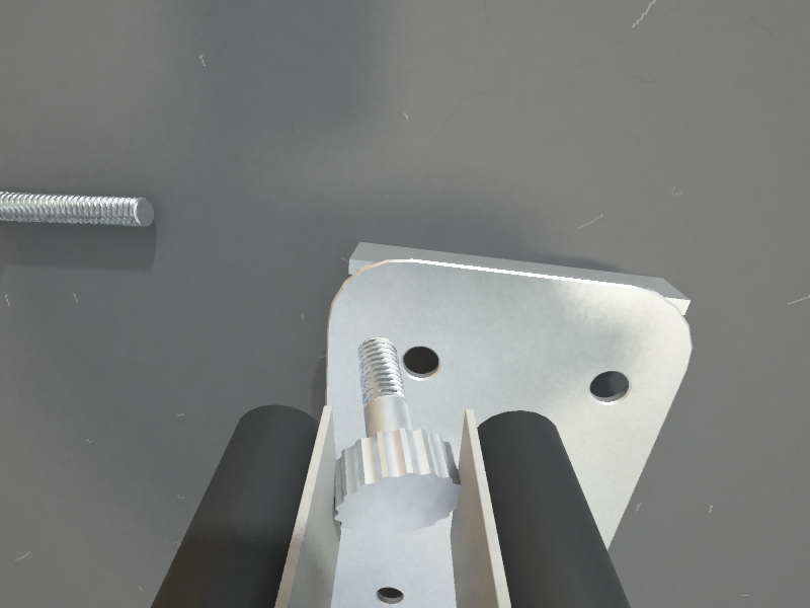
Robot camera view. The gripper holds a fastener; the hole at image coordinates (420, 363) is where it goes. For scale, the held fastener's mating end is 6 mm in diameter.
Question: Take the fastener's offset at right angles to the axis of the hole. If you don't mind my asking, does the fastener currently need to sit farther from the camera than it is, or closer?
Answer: farther
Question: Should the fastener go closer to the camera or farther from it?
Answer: Farther
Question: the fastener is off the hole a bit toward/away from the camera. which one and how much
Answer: toward, 12.5 mm
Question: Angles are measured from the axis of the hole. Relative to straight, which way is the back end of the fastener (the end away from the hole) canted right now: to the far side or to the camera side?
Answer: Far side
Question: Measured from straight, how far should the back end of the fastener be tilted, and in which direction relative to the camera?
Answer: 14.0°, toward the camera
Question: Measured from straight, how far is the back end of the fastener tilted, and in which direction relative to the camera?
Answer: 14.0°, away from the camera
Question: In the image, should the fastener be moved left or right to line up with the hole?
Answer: Right
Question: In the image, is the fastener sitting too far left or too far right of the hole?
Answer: Left
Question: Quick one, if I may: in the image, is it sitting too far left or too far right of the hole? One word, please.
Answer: left
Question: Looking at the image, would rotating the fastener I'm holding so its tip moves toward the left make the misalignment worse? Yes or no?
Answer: Yes
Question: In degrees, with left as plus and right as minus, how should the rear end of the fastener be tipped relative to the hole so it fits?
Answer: +16.0°
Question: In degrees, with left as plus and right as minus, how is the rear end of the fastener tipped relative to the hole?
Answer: -16.0°
